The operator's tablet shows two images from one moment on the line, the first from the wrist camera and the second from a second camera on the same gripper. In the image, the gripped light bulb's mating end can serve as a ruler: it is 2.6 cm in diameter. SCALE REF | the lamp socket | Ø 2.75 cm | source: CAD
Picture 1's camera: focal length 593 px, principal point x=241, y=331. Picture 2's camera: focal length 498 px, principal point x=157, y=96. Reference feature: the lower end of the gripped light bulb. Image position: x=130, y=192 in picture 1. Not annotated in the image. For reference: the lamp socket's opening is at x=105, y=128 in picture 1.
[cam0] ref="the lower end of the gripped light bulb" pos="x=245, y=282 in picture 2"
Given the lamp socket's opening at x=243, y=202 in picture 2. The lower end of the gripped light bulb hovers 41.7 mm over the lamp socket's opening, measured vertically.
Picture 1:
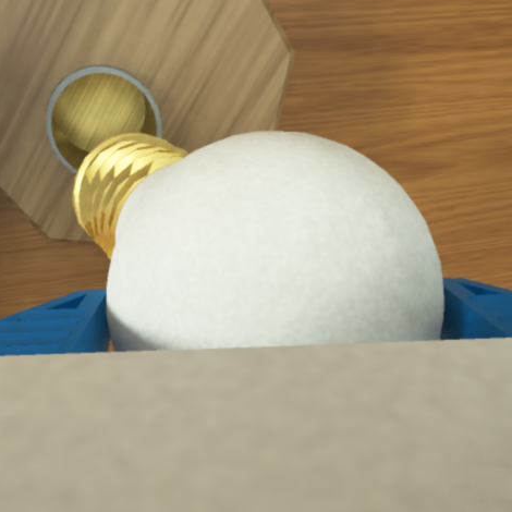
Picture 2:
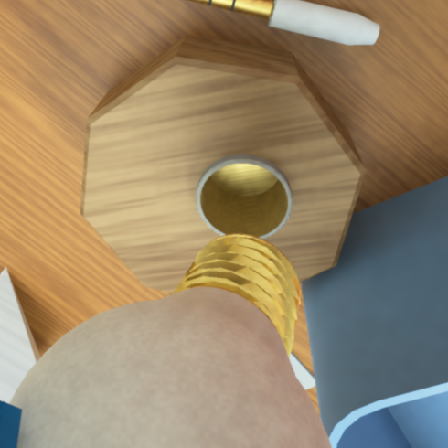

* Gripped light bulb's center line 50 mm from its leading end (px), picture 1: x=253, y=287
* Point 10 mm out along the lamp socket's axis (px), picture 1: x=107, y=137
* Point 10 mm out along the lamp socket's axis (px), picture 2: x=243, y=220
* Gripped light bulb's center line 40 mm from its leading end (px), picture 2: x=194, y=406
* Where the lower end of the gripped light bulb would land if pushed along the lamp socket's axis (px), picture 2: x=246, y=190
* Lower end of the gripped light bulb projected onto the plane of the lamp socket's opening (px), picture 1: x=115, y=142

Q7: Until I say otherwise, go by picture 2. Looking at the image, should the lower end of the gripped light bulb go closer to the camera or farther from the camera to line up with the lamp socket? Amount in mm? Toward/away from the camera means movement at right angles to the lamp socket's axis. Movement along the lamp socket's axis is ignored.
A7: Farther, 4 mm

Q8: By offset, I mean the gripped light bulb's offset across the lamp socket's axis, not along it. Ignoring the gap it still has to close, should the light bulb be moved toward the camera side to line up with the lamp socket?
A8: No

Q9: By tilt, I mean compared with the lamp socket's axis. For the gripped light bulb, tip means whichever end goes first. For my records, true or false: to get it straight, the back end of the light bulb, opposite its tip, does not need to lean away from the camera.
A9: False

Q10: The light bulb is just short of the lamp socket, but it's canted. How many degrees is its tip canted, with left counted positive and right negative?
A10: -12°

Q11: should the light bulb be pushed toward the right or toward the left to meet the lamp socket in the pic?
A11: toward the left

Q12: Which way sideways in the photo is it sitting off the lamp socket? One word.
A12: right
